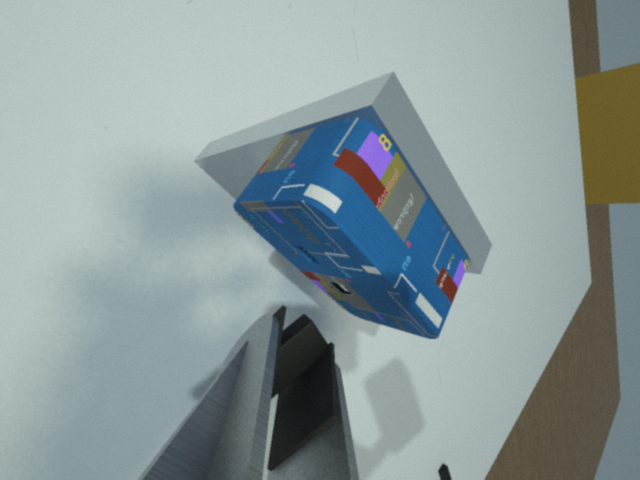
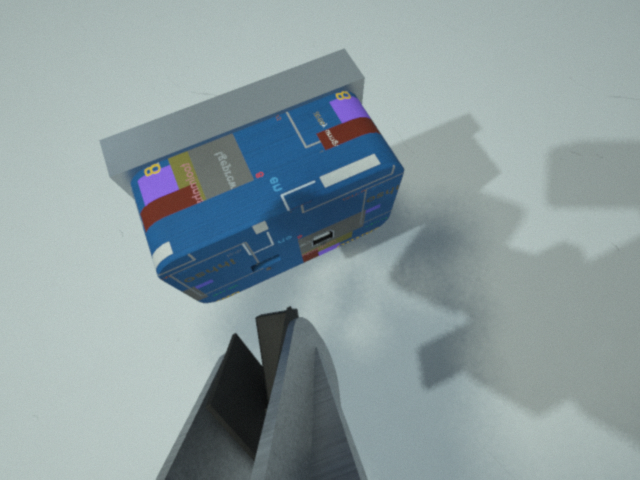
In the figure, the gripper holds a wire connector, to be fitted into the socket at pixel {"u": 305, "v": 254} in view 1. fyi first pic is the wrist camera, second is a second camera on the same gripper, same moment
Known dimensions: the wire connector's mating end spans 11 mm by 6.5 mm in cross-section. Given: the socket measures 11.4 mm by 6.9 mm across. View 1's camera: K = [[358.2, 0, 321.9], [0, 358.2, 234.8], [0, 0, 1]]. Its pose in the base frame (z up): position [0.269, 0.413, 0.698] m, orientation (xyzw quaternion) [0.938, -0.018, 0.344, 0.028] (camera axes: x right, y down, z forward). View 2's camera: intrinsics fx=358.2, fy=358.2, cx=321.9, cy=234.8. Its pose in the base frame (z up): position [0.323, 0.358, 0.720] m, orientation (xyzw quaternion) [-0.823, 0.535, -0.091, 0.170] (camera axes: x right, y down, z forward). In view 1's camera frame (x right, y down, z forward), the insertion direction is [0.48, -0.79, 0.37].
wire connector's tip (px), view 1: (317, 330)
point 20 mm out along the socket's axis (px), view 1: (277, 301)
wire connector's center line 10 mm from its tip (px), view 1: (289, 354)
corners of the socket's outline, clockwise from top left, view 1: (290, 245), (301, 246), (321, 264), (309, 262)
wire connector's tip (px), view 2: (276, 312)
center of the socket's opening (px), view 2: (265, 263)
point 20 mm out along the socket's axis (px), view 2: (286, 312)
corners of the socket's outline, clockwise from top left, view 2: (249, 266), (278, 253), (281, 259), (253, 272)
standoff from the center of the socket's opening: 25 mm
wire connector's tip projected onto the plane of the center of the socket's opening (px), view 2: (245, 238)
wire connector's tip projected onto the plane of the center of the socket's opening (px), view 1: (356, 259)

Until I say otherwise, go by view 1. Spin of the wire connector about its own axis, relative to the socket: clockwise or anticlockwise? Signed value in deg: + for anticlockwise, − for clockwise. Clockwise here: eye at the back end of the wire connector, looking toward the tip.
7

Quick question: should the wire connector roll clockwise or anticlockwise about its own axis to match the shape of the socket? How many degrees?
7° clockwise

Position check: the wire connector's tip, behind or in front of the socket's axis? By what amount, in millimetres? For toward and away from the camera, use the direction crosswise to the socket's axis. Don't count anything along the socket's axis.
22 mm in front

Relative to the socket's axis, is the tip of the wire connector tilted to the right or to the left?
right

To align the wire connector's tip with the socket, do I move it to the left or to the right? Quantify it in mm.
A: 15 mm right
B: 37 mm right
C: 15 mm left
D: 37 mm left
C

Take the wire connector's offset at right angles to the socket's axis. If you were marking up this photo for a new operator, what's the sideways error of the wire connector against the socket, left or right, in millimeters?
Right, 15 mm

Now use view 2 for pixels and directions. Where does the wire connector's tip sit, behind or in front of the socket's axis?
in front

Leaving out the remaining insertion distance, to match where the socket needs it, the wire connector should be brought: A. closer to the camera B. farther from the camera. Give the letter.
B
